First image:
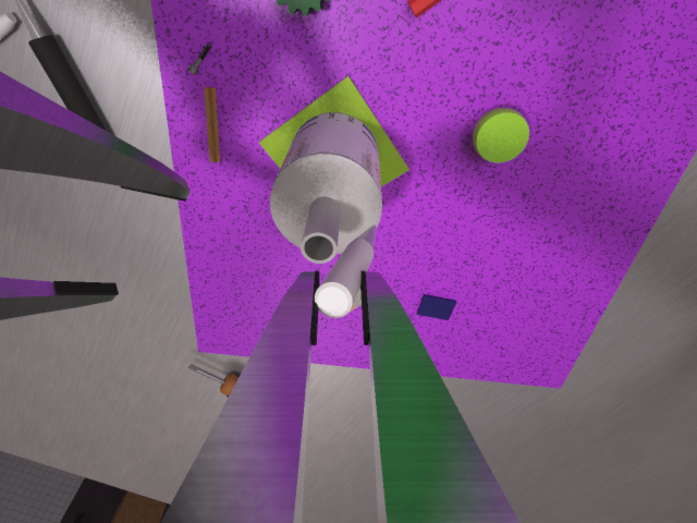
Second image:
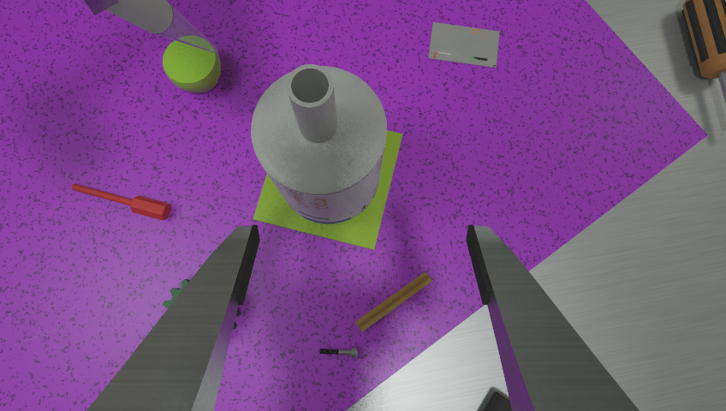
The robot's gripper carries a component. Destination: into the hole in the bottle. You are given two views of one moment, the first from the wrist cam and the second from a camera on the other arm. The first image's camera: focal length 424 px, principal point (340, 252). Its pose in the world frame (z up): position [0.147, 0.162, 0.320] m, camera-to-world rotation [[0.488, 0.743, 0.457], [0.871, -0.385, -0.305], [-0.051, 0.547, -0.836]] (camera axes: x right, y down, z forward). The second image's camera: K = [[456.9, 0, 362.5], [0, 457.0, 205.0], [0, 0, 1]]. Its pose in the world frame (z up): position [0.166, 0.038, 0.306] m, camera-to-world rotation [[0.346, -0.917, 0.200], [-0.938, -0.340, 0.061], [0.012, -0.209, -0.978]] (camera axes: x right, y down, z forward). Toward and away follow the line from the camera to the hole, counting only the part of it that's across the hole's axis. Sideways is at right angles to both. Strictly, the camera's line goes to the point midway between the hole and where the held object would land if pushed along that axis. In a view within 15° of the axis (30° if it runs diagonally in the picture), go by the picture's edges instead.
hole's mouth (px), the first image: (318, 248)
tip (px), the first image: (374, 227)
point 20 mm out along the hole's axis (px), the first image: (314, 271)
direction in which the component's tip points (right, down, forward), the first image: [0.20, -0.29, 0.94]
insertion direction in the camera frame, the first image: [0.05, -0.55, 0.84]
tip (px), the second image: (215, 50)
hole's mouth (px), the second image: (309, 85)
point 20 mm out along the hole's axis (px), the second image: (304, 59)
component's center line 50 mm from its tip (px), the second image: (137, 4)
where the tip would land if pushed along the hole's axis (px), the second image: (226, 69)
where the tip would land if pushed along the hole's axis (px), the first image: (373, 212)
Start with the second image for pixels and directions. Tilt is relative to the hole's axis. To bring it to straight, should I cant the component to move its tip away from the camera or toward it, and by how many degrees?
Tip toward the camera, 14°
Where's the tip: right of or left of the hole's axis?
left
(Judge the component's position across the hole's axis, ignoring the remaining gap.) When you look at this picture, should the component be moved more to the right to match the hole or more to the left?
right
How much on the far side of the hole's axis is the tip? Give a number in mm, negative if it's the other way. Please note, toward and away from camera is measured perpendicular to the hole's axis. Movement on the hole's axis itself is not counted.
+19.2
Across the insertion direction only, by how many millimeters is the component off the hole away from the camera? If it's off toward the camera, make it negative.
+19.2 mm
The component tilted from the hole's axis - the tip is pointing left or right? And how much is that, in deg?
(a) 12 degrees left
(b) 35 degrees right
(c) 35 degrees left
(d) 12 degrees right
d
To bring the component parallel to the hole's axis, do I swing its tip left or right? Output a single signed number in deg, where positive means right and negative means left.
-12
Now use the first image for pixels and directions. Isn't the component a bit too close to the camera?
Yes
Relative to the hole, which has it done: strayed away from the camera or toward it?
toward
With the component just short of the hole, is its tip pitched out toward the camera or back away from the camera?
Back away from the camera
